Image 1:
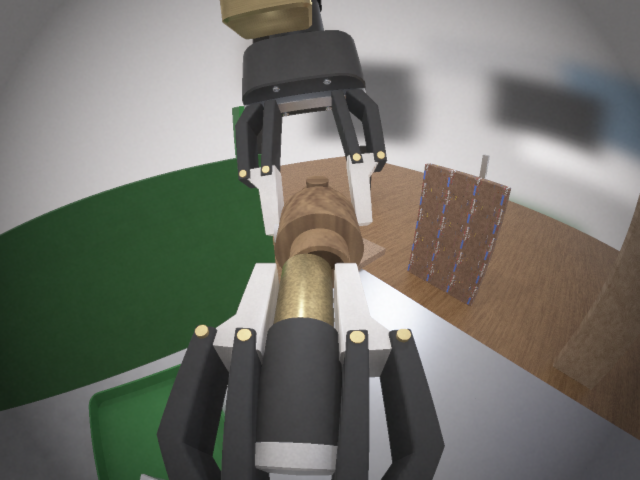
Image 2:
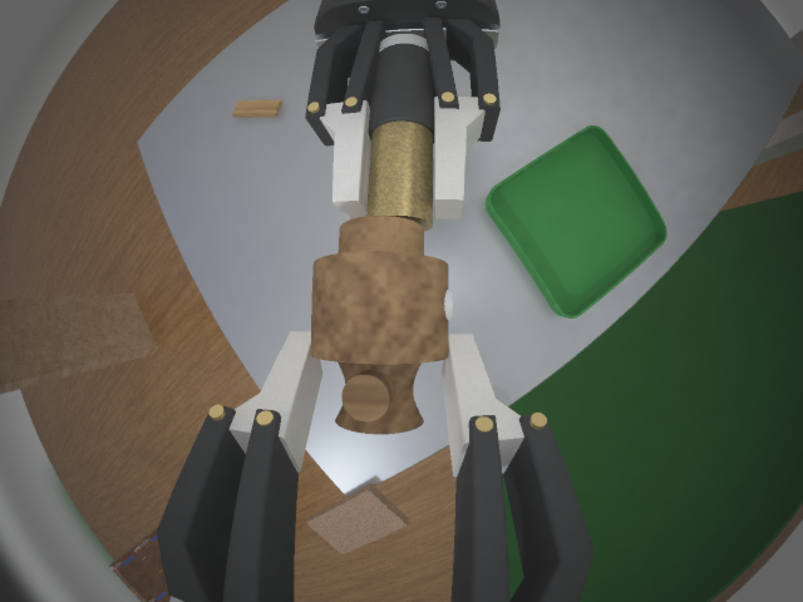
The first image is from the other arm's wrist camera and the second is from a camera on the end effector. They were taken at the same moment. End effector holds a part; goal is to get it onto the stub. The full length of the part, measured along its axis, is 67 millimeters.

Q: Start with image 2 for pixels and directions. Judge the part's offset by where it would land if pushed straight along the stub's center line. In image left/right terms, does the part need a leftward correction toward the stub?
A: No

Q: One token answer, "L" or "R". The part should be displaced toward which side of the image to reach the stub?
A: R

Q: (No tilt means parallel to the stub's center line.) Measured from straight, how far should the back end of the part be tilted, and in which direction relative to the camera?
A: 2°, away from the camera
